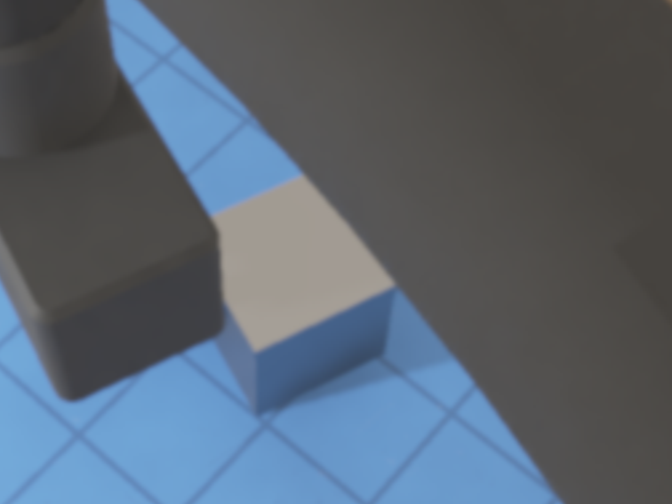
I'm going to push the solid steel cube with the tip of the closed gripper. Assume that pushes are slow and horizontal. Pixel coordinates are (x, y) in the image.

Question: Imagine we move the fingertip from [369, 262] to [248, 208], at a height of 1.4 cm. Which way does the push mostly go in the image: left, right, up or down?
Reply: left

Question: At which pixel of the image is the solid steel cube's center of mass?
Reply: [287, 293]

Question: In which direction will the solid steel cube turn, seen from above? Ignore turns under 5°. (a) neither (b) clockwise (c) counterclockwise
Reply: c
